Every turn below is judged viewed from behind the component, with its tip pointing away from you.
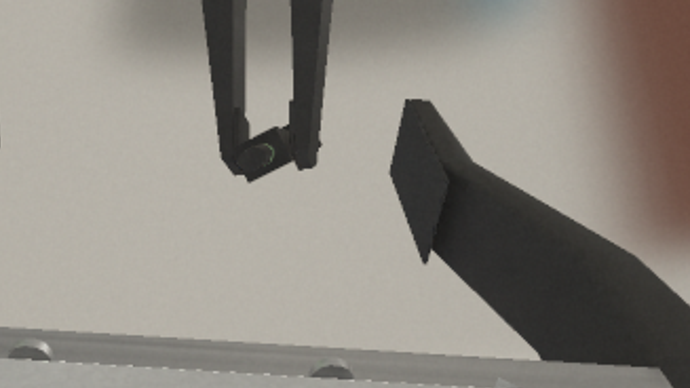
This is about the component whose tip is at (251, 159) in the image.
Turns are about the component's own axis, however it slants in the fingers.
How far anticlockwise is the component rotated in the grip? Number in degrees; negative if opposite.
-20.8
